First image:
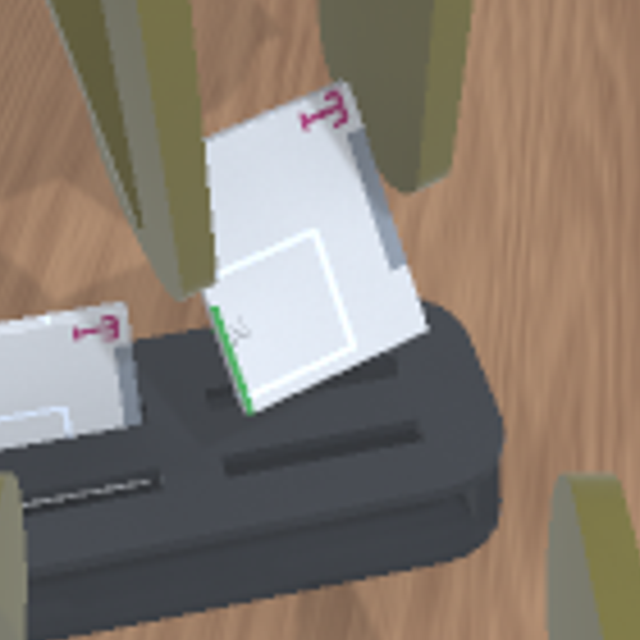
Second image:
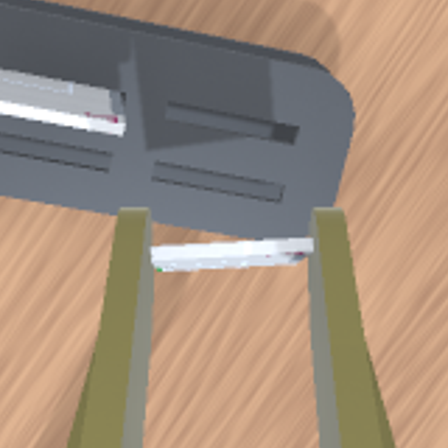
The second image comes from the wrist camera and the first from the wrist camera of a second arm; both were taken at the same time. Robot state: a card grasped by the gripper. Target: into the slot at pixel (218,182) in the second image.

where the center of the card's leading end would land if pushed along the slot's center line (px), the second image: [212, 218]
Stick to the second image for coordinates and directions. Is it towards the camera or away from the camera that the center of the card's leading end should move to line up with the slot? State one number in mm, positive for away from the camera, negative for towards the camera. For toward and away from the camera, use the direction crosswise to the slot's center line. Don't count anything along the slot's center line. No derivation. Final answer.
-6.5
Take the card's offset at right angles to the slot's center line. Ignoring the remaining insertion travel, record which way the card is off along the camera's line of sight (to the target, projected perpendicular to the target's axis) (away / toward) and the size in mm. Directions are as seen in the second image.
Away, 6.5 mm
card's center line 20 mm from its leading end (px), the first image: [284, 216]
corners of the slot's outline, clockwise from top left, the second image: [154, 160], [285, 184], [280, 203], [150, 180]
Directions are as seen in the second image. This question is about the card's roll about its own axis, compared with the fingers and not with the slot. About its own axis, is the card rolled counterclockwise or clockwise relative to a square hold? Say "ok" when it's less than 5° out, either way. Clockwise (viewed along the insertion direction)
ok
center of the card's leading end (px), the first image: [336, 370]
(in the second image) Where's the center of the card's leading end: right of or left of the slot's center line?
left
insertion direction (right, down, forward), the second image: [-0.13, -0.19, 0.97]
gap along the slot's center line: 21.2 mm
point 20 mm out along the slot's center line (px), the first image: [318, 335]
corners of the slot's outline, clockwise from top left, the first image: [220, 455], [417, 418], [425, 440], [226, 478]
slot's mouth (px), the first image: [323, 448]
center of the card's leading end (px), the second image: [226, 261]
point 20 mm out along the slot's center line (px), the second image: [232, 219]
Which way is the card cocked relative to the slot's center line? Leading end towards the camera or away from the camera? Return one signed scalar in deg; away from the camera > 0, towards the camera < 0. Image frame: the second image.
26
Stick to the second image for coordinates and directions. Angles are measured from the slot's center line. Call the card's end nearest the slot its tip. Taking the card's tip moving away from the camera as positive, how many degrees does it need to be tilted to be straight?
-26°
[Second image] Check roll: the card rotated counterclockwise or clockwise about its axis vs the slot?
counterclockwise
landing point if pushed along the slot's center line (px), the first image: [340, 490]
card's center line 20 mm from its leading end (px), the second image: [230, 254]
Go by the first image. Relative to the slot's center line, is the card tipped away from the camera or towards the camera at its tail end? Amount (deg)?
22° away
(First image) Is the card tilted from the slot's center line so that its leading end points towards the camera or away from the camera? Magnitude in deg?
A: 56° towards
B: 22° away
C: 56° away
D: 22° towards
D
